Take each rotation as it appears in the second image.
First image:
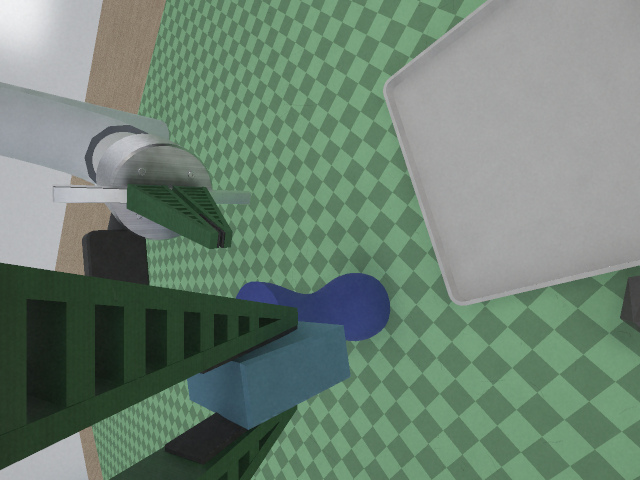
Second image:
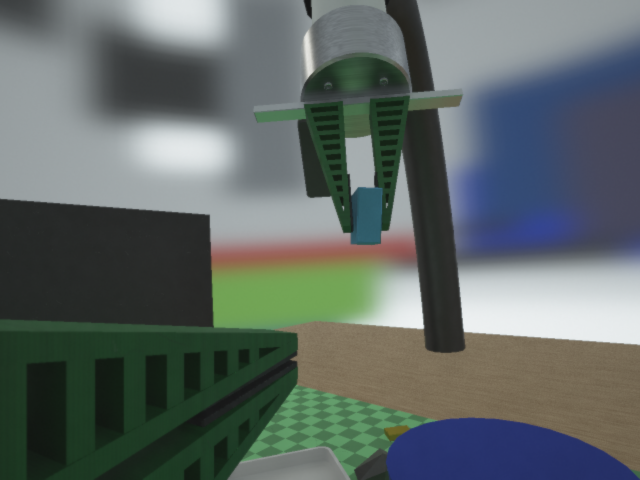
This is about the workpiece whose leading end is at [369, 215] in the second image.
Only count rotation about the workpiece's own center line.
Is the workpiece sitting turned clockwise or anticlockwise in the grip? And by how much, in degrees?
5 deg clockwise
